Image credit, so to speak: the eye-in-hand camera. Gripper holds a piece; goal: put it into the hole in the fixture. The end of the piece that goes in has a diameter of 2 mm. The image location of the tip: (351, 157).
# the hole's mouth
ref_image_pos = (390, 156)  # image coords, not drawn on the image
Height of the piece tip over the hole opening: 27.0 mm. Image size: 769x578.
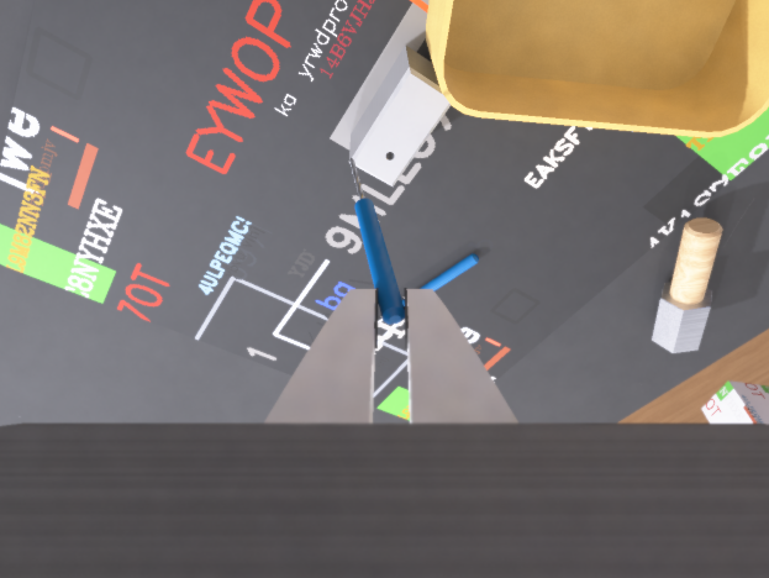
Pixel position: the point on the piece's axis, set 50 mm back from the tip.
(369, 226)

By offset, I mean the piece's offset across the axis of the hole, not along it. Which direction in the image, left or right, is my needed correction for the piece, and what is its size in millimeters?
Right, 17.1 mm

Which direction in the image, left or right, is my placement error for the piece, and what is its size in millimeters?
Left, 17.1 mm

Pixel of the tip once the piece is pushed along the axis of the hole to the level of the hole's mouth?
(352, 130)

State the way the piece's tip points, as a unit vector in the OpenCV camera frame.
[-0.18, -0.65, 0.74]

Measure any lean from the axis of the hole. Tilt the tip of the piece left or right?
Right

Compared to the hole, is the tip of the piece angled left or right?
Left.

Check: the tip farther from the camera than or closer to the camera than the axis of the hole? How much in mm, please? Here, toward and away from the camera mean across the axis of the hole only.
closer, 12.2 mm

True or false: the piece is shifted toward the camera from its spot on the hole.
True

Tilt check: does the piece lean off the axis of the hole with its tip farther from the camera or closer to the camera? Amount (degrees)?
closer, 1.3 degrees
